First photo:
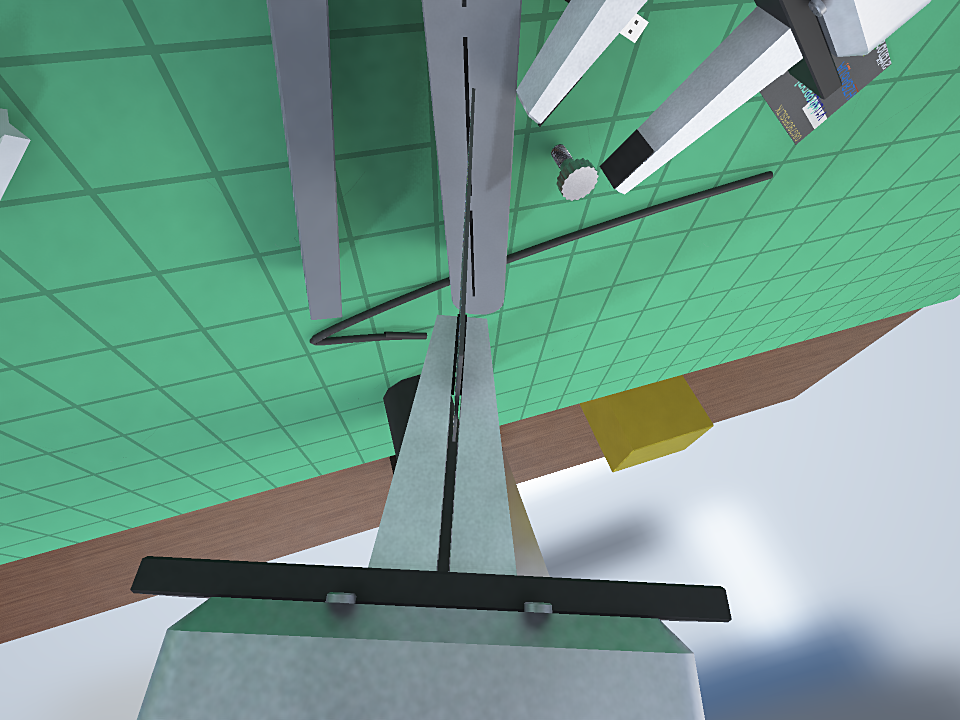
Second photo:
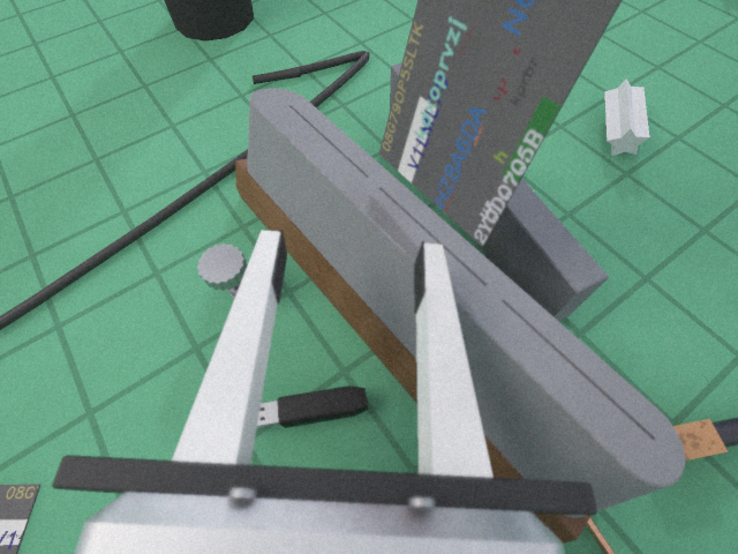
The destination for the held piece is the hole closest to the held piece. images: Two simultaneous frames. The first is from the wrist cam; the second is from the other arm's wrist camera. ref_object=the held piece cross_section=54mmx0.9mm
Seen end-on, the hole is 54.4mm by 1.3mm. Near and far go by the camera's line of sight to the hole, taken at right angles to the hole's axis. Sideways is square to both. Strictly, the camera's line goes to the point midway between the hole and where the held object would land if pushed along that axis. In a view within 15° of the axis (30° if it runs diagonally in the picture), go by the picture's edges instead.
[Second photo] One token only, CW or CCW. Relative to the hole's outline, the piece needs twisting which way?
CCW

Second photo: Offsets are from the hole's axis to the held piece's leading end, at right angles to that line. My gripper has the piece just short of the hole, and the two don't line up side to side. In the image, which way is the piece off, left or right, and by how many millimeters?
Left, 6.3 mm

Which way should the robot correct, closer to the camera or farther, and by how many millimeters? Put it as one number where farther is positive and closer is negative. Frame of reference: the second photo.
-2.7 mm

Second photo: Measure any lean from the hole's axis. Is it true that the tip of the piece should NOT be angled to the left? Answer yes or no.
no

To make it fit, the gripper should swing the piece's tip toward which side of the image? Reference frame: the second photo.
Left

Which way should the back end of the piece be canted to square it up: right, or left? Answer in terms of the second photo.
It should be canted right.
